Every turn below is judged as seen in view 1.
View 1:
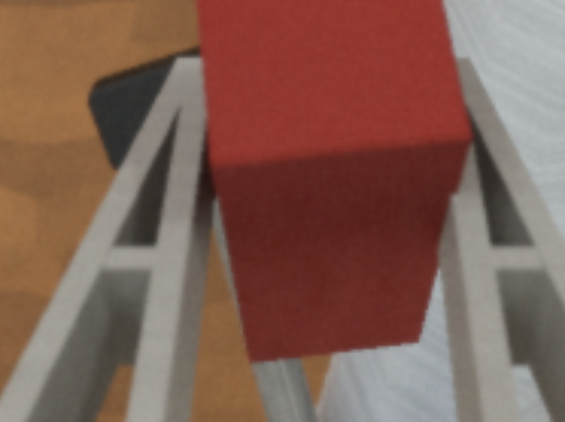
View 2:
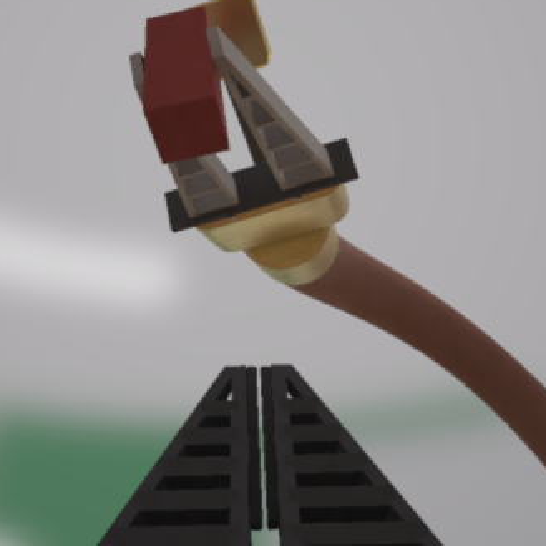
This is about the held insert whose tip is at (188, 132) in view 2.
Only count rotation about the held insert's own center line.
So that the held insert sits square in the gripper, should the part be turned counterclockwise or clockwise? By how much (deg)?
Clockwise, 7.2°
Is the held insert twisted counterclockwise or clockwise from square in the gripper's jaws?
Counterclockwise
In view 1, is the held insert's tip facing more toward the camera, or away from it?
Away
